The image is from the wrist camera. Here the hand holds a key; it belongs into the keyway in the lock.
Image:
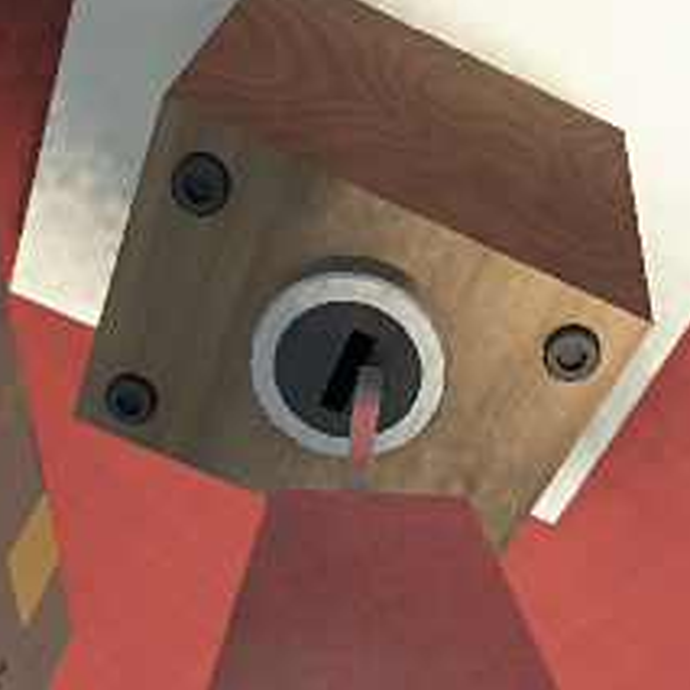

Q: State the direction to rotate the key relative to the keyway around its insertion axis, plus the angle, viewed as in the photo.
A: clockwise, 18°
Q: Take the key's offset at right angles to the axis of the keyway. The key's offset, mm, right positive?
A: 2 mm
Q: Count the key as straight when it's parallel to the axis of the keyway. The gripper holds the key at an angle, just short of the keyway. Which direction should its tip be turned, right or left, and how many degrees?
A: Right, 3 degrees
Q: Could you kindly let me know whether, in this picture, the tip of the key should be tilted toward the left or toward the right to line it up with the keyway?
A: The tip should be tilted toward the right.
